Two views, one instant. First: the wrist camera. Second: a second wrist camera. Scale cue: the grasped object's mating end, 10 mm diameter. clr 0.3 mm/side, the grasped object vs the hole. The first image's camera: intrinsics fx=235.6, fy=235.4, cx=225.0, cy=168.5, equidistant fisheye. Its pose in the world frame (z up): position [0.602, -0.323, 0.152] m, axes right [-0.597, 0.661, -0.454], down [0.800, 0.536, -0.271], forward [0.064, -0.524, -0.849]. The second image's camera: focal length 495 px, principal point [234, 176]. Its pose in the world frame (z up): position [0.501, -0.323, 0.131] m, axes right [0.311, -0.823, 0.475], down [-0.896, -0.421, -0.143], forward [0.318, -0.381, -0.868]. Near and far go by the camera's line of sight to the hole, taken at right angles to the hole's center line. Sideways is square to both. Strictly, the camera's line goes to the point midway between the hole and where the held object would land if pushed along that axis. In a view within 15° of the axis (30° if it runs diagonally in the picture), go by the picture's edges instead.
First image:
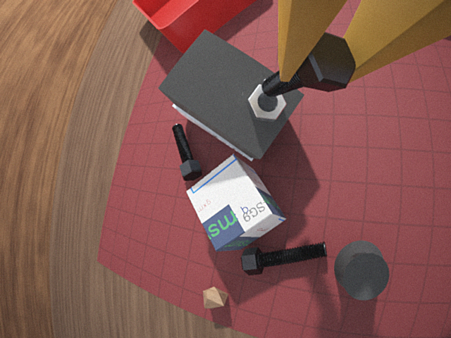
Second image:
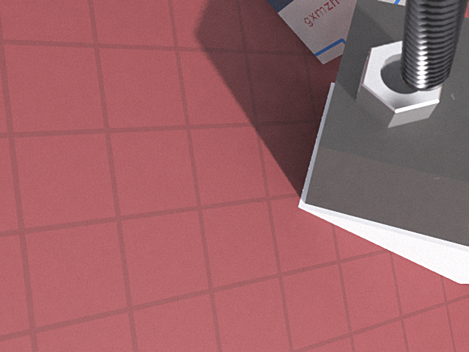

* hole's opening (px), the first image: [267, 101]
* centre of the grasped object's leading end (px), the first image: [271, 87]
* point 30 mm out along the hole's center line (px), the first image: [281, 84]
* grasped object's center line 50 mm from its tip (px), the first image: [331, 59]
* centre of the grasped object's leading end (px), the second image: [424, 71]
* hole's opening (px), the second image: [404, 73]
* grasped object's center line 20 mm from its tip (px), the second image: [435, 7]
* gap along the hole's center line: 8.5 mm
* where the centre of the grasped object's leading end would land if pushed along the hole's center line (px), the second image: [413, 92]
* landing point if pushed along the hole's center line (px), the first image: [267, 92]
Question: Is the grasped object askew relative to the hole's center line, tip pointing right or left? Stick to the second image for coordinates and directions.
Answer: right
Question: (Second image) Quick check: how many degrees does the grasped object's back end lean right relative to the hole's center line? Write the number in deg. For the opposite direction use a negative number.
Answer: -11
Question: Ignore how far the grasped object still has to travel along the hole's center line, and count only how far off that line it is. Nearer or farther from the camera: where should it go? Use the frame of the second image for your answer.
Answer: farther
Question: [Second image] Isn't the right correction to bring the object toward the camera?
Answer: No
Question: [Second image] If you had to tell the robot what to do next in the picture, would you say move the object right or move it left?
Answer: I'd say move it left.
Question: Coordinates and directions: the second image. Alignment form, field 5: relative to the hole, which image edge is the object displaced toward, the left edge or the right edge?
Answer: Right edge
